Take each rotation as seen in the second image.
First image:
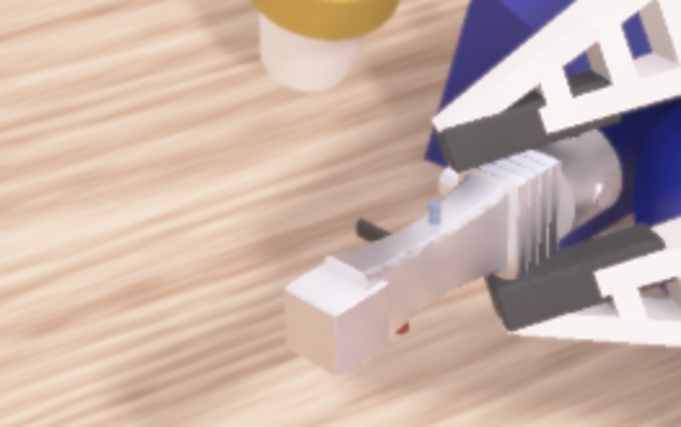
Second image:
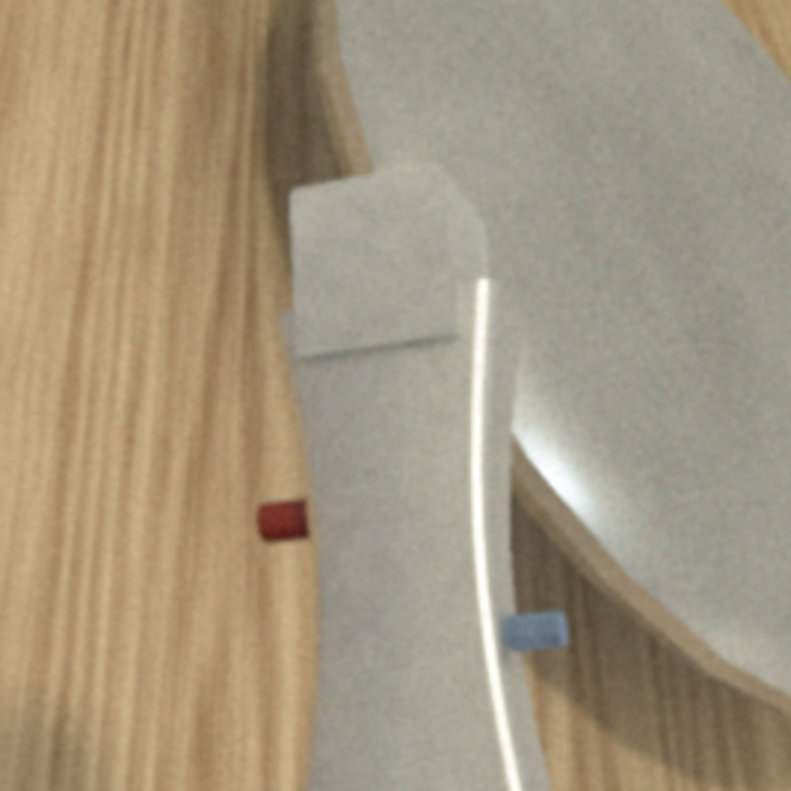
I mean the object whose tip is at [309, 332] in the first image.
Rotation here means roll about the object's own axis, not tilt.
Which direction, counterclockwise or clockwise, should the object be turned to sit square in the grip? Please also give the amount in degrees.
Clockwise, 24°
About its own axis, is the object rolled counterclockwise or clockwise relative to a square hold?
Counterclockwise
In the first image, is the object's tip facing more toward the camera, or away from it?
Toward
